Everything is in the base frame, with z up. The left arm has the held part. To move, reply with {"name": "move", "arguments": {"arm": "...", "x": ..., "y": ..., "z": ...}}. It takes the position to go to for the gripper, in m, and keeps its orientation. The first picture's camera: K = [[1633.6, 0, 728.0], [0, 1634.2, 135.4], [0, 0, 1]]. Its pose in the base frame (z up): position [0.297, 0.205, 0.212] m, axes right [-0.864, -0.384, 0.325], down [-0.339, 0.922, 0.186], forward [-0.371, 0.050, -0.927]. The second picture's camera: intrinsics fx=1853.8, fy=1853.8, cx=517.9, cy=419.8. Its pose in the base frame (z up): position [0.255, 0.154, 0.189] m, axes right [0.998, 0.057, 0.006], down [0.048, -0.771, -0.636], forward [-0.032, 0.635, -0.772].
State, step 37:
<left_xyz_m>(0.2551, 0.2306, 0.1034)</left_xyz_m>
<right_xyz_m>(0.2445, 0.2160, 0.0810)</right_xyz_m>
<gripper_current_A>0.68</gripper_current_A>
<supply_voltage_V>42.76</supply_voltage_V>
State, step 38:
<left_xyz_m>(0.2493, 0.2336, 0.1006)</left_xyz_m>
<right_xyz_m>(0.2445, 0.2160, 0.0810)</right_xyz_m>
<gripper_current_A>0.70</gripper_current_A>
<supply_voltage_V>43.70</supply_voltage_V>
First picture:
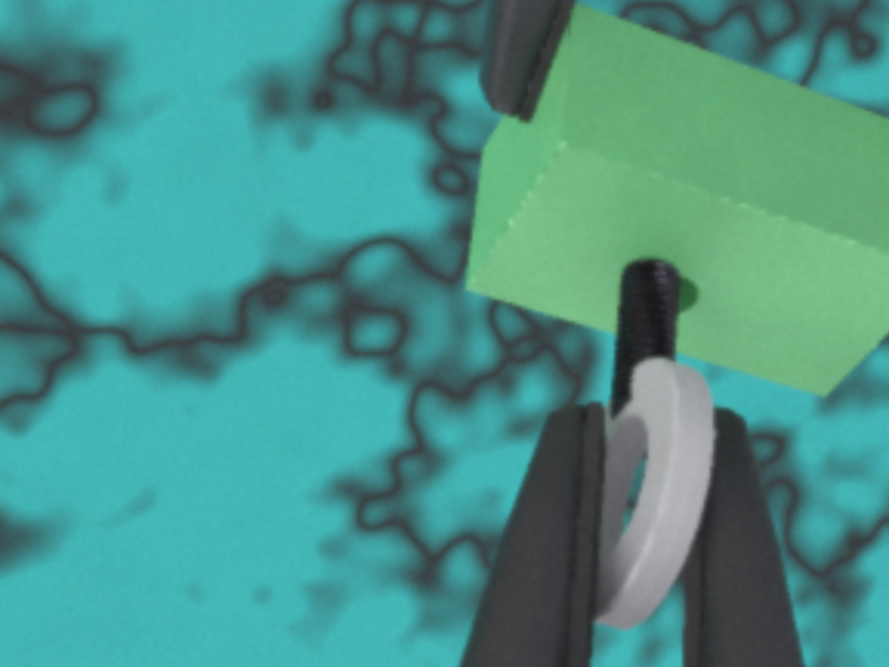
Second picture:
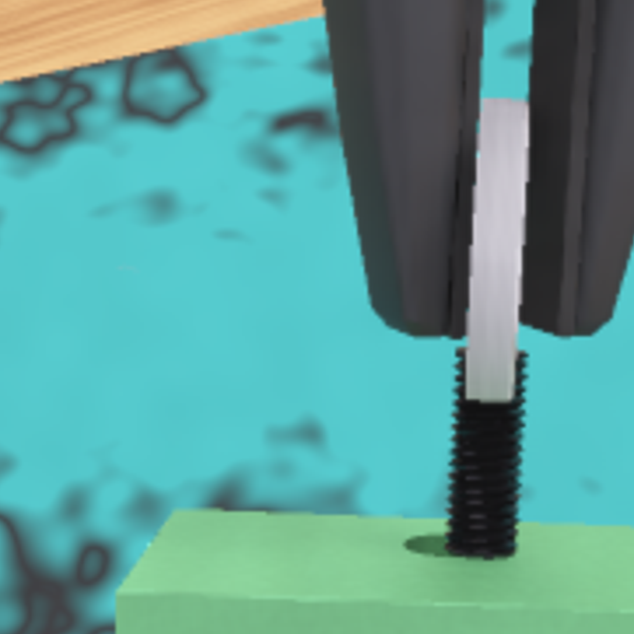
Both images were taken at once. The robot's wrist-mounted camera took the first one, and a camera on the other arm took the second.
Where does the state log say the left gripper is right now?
(0.2493, 0.2336, 0.1006)

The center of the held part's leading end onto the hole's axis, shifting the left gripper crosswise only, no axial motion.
{"name": "move", "arguments": {"arm": "left", "x": 0.2468, "y": 0.2352, "z": 0.0993}}

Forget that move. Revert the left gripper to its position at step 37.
{"name": "move", "arguments": {"arm": "left", "x": 0.2551, "y": 0.2306, "z": 0.1034}}
